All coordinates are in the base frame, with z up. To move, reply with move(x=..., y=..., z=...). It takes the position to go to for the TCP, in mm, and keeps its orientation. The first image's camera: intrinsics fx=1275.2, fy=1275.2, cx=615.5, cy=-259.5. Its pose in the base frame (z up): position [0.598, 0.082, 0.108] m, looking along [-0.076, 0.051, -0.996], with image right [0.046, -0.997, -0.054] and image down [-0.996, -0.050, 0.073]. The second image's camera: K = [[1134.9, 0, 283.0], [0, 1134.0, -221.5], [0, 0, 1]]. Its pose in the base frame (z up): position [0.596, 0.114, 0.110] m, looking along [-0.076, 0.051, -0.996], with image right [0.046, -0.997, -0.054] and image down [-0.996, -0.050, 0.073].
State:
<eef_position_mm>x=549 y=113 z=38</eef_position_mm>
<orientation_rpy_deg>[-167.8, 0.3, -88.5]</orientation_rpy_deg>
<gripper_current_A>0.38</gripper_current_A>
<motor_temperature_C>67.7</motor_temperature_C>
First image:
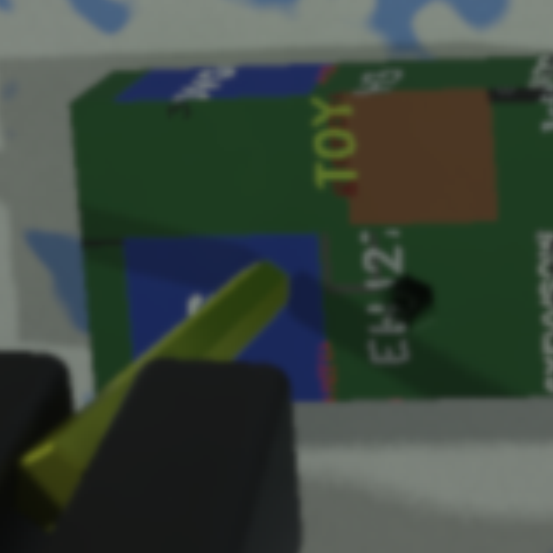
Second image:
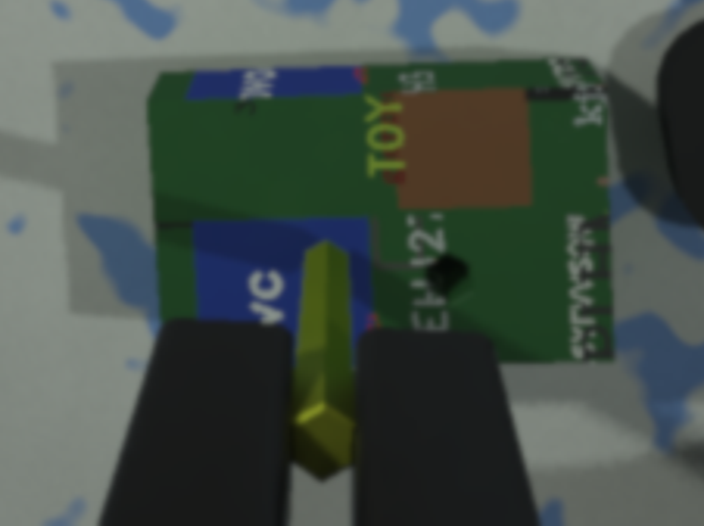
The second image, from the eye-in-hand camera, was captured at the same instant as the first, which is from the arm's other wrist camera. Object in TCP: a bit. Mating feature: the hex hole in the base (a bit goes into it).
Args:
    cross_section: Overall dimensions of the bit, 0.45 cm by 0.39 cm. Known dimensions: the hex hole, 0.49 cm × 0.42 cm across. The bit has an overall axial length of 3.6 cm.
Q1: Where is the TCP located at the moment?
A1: x=549 y=113 z=38

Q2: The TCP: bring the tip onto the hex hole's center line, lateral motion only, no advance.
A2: move(x=547, y=102, z=38)
